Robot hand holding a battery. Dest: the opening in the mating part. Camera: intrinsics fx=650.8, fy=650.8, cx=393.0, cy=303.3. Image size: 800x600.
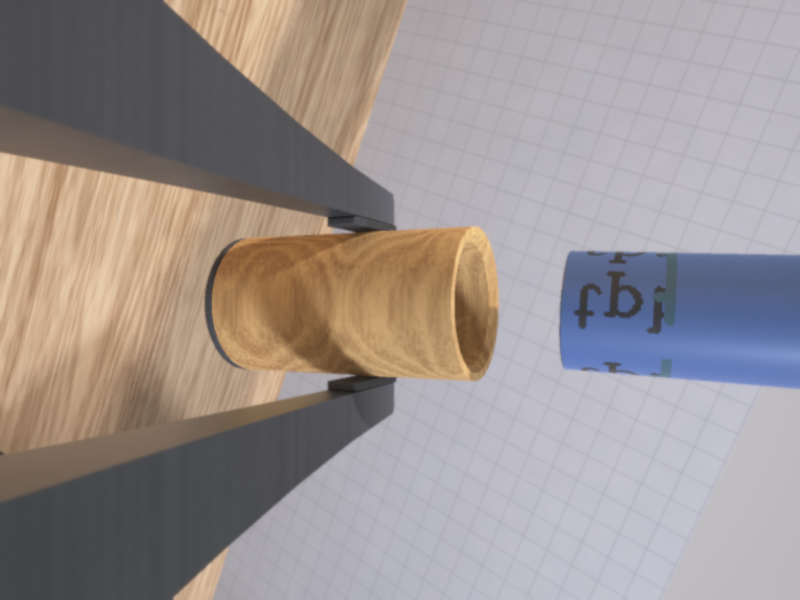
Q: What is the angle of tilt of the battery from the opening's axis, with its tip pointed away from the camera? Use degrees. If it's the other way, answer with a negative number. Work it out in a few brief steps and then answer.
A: If it were straight, the battery would be seen about 80° from end-on
It's seen about 83° from end-on
Its back end leans 83 - 80 = 3° away from the camera, so its tip points toward the camera
=> -3

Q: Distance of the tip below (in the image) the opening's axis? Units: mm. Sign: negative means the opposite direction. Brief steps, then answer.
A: Tip at (566, 309), opening at (477, 303)
Gap along the axis ≈ 14.3 mm
Pushed straight in, it lands at (488, 309)
Its miss has a component of 5.8 px down in the image
Scale that way ≈ 5.5 px/mm
Offset = 5.8 / 5.5 = 1.1 mm
=> 1.1

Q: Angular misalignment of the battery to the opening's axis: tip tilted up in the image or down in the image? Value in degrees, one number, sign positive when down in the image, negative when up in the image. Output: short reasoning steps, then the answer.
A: Tip at (566, 309)
30 mm back along its center line: (759, 319)
If it were straight, that would be at (760, 310)
The difference has a component of 9.3 px down in the image
At about 6.29 px/mm, that's 9.3 / 6.29 = 1.5 mm
Its back end leans asin(1.5 / 30) = 3° that way, so its tip points up in the image
=> -3

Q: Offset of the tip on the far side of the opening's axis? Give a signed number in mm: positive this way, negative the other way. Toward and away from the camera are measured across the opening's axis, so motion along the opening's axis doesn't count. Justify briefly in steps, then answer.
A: Tip at (566, 309), opening at (477, 303)
Gap along the axis ≈ 14.3 mm
Pushed straight in, it lands at (488, 309)
Its miss has a component of 11.4 px away from the camera
Scale that way ≈ 1.63 px/mm
Offset = 11.4 / 1.63 = 7.0 mm
=> 7.0

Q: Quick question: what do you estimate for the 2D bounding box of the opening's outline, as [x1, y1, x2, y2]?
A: [457, 241, 494, 365]

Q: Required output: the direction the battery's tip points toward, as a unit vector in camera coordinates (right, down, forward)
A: [-0.93, -0.05, 0.37]
